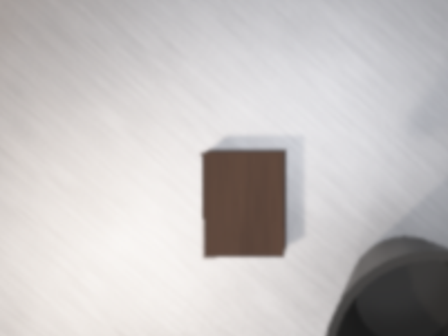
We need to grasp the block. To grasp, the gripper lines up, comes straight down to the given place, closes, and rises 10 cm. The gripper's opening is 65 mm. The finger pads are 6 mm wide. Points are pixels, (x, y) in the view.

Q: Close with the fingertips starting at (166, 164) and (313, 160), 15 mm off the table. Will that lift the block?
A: Yes
